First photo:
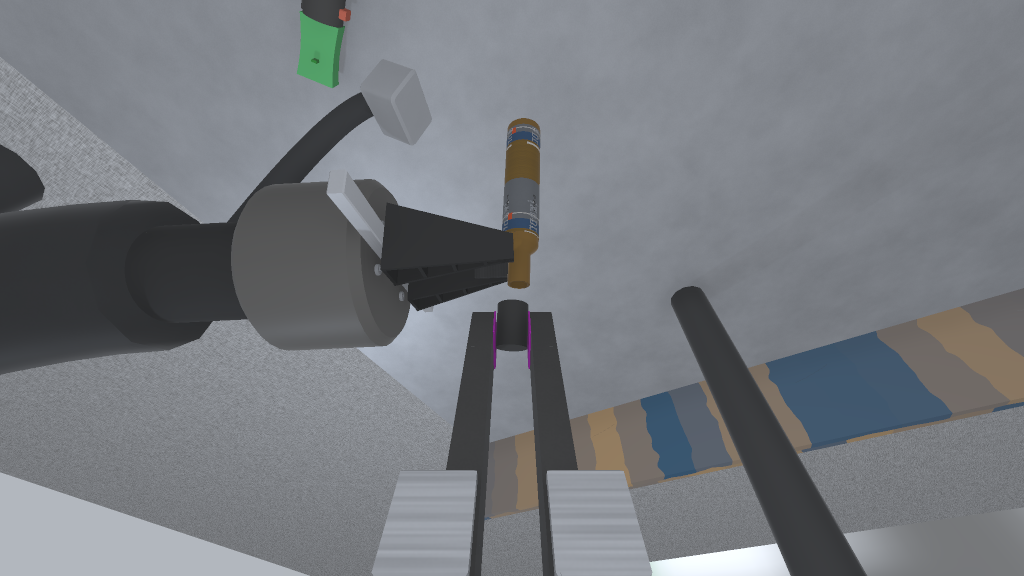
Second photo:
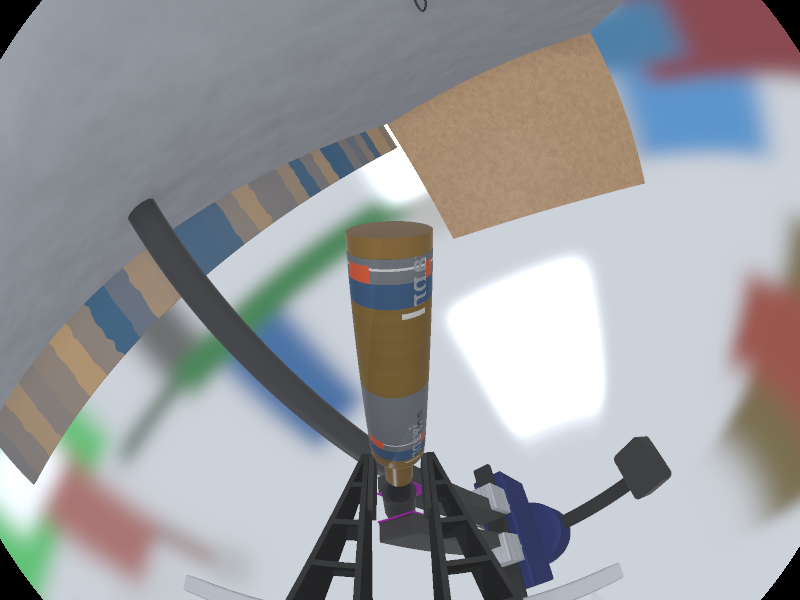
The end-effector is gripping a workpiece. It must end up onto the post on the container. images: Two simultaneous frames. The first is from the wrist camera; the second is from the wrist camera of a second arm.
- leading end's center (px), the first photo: [513, 304]
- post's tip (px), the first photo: [518, 284]
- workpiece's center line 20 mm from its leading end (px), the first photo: [511, 346]
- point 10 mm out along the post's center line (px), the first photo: [517, 304]
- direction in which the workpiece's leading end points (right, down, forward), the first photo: [0.04, -0.93, 0.36]
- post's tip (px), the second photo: [399, 475]
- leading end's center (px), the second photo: [399, 490]
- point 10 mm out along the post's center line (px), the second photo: [399, 486]
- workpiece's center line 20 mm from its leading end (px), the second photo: [400, 508]
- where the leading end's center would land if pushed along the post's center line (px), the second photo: [398, 480]
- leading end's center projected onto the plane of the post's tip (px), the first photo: [513, 285]
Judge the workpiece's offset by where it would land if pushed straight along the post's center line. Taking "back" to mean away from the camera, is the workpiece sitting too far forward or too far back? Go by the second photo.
too far forward
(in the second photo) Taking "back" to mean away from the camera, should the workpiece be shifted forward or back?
back
